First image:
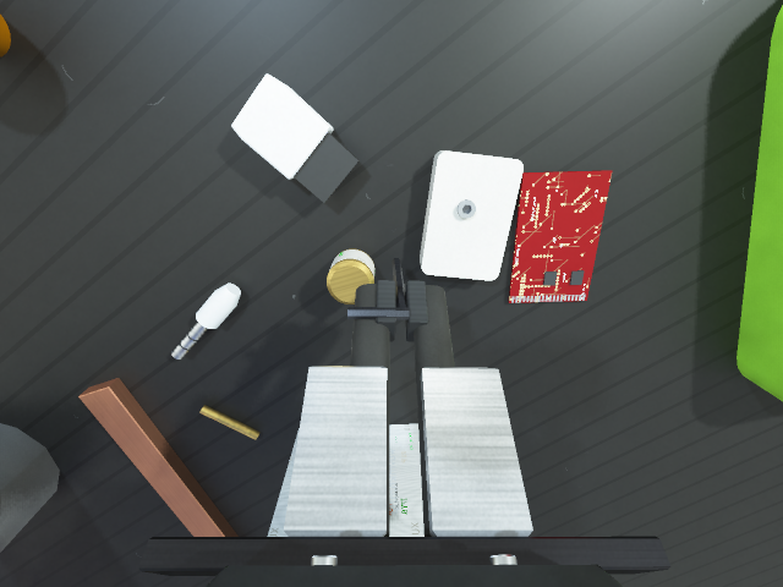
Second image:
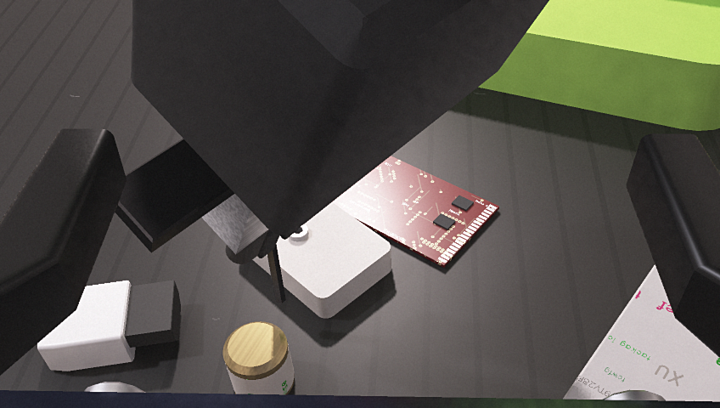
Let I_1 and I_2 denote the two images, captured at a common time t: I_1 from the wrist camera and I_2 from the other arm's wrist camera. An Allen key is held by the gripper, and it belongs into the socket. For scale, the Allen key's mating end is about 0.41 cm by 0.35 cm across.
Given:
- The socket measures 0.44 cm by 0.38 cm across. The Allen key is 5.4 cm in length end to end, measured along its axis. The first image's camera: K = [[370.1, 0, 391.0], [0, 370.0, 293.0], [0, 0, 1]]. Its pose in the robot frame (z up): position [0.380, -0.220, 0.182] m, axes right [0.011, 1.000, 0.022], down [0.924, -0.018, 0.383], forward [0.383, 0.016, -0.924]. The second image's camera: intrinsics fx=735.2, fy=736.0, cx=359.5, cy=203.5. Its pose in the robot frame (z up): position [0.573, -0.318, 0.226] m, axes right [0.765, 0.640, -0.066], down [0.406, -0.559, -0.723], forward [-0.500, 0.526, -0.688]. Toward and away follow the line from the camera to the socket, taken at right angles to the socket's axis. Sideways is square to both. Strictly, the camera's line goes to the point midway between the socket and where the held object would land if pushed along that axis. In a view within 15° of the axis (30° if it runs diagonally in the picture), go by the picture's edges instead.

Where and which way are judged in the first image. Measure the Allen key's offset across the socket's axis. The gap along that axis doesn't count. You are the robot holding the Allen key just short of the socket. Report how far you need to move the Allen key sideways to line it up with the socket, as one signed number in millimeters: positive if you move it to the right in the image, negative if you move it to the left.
+38.8 mm
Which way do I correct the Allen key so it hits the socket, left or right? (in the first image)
right
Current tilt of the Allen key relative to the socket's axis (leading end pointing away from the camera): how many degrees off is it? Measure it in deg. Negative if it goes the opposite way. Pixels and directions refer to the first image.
-2
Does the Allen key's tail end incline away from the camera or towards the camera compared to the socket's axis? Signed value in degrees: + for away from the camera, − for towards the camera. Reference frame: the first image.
+2
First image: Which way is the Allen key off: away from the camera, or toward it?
away
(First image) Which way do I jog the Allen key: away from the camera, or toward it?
toward
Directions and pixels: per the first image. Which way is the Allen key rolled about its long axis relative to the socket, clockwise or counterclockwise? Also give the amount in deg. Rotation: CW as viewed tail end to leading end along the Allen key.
Can't tell exactly from this view: somewhere between 5° clockwise and 25° counterclockwise. A closer look or another angle would help.
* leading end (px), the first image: [396, 261]
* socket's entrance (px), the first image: [467, 209]
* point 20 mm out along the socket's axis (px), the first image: [477, 218]
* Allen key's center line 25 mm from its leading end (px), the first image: [398, 282]
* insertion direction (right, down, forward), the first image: [-0.02, -0.38, 0.92]
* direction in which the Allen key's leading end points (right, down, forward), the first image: [-0.03, -0.42, 0.91]
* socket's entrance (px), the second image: [297, 230]
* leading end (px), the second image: [280, 299]
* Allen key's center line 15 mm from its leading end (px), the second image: [275, 272]
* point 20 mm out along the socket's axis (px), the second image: [291, 193]
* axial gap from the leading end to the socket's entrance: 0.0041 m
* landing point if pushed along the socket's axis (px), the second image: [282, 306]
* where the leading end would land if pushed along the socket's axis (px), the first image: [395, 258]
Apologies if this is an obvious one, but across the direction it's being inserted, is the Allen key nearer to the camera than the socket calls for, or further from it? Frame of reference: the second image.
nearer
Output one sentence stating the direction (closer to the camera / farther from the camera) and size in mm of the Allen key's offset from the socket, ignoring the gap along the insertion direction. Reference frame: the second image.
The Allen key is 37.4 mm closer to the camera.
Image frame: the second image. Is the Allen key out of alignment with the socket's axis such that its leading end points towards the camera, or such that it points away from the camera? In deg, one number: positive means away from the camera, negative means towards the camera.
+1
